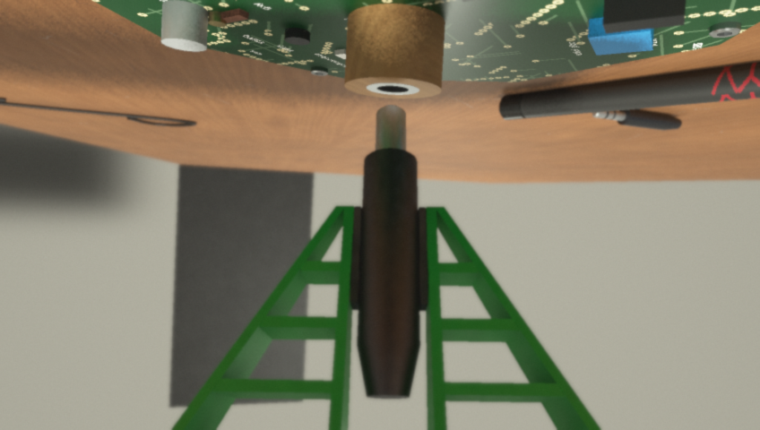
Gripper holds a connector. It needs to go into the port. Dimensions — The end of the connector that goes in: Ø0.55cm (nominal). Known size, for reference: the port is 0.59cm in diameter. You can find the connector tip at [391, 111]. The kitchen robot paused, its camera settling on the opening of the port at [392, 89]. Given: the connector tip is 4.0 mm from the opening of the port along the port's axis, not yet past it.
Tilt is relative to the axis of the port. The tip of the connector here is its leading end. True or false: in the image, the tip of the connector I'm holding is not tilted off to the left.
False
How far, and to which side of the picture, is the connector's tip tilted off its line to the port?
2.0° to the left
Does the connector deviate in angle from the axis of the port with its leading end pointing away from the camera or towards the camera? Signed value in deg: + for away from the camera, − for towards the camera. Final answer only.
27.9
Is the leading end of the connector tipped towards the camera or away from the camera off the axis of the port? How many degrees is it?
27.9 degrees away
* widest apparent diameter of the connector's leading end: 21 px
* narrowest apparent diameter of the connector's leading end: 13 px
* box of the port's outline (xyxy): [376, 85, 408, 92]
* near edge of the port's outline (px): [393, 85]
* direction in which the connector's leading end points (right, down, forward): [0.01, -0.90, 0.44]
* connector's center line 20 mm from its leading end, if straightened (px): [385, 219]
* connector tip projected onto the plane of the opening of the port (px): [392, 89]
